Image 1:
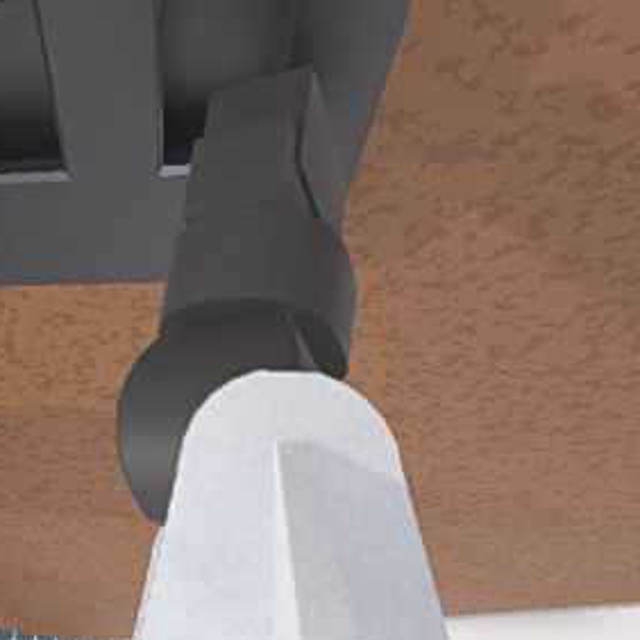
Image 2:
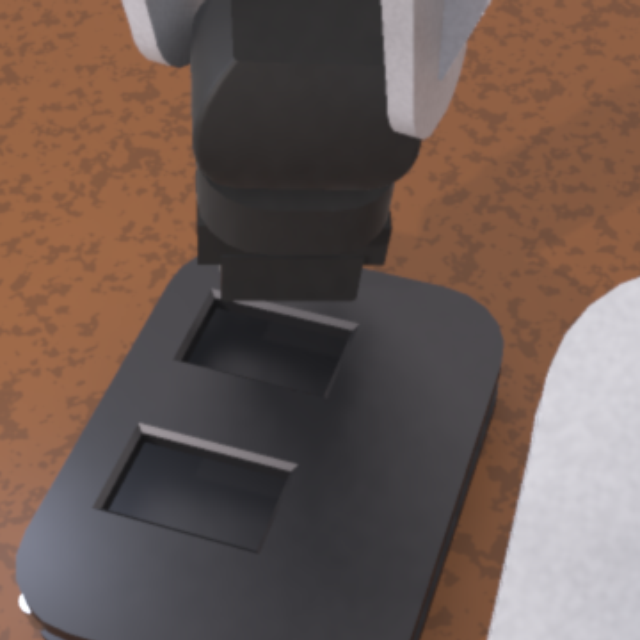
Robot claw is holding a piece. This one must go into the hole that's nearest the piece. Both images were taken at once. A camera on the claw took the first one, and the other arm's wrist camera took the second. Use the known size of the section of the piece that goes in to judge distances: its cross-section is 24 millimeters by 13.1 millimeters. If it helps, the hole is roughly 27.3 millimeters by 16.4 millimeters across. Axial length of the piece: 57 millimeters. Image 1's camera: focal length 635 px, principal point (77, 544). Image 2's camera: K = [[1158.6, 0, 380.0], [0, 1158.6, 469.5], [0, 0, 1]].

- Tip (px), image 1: (284, 141)
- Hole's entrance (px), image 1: (219, 90)
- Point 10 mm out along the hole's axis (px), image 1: (217, 144)
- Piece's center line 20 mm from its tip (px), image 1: (265, 275)
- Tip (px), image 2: (287, 272)
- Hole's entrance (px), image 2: (267, 341)
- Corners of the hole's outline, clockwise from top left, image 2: (214, 293), (352, 326), (323, 392), (179, 357)
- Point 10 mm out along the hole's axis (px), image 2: (262, 303)
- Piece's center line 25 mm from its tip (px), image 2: (295, 180)
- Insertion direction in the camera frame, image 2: [0.00, 0.57, 0.82]
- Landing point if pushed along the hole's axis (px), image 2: (289, 306)
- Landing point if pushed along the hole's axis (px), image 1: (284, 92)
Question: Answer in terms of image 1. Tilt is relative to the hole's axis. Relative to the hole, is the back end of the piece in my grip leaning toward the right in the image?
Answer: No
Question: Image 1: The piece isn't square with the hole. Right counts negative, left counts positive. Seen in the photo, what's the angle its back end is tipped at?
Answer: 7°
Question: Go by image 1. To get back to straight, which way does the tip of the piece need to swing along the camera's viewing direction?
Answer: Away from the camera
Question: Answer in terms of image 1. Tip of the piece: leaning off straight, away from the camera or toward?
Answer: Toward
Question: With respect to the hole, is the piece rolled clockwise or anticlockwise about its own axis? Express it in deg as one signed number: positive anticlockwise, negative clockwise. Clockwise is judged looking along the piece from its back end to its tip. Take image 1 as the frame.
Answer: 23
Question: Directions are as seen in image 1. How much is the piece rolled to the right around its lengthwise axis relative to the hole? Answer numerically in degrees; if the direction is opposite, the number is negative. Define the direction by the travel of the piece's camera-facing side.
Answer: -23
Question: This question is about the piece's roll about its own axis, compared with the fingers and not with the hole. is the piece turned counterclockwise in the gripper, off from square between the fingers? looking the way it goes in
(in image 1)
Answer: yes
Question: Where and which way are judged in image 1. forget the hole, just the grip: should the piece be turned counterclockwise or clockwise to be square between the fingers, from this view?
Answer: clockwise
